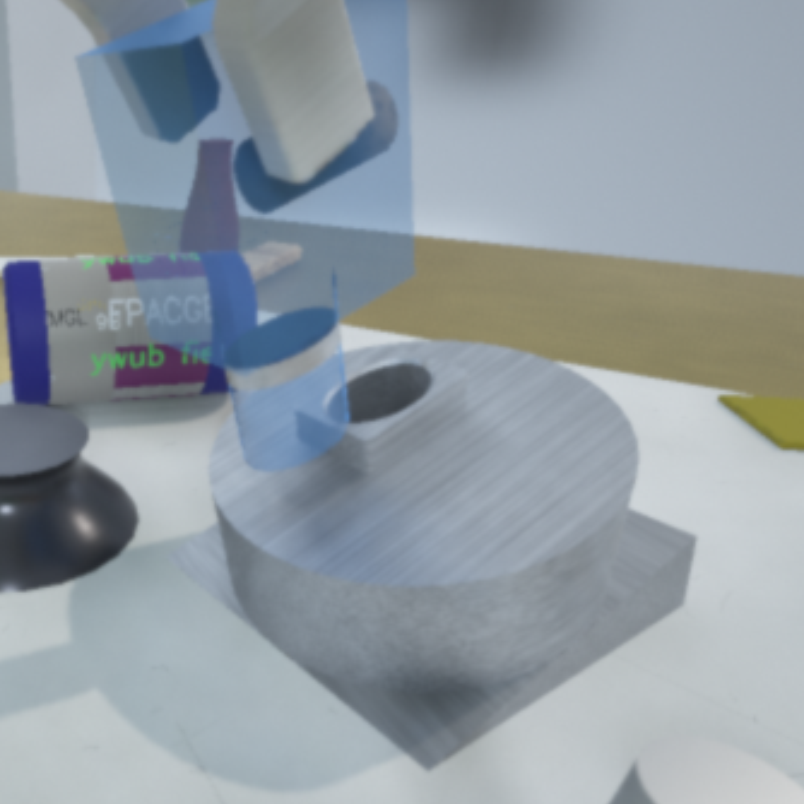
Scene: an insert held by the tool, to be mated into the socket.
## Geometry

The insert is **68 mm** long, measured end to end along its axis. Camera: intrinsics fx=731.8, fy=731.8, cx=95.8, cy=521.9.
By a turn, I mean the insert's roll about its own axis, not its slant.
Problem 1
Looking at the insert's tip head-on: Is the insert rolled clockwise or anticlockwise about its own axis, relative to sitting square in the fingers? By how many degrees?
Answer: Clockwise, 6°
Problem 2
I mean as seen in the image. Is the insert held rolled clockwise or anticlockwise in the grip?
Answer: Anticlockwise
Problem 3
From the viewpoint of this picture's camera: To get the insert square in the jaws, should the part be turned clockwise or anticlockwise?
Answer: Clockwise
